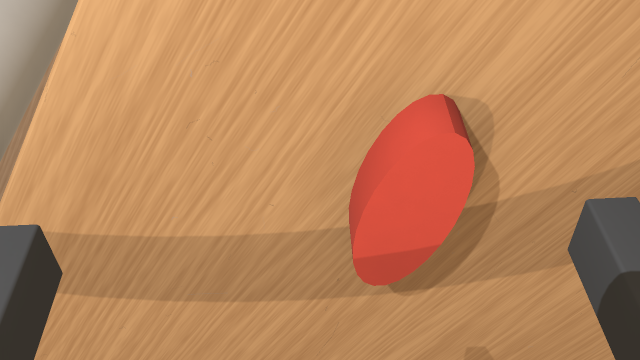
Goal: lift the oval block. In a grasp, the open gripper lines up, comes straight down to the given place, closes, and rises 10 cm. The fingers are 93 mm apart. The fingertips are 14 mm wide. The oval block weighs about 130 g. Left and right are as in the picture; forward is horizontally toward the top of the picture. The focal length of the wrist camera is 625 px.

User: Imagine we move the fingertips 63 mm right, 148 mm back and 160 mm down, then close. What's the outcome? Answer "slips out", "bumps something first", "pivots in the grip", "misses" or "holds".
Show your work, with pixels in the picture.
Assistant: Open fingertips: (336, 198) and (512, 190)
Their height above the table: 20 mm
Way in: clear.
The fingers overlap it by 10 mm from their tips.
Width at the pads: 53 mm
Once gripped, the pads press on it about 10° from head-on.
Weight: about 130 g
Center of mass: (405, 197), 7 mm horizontally from the middle of where it's gripped
The pads can hold that.
Answer: holds
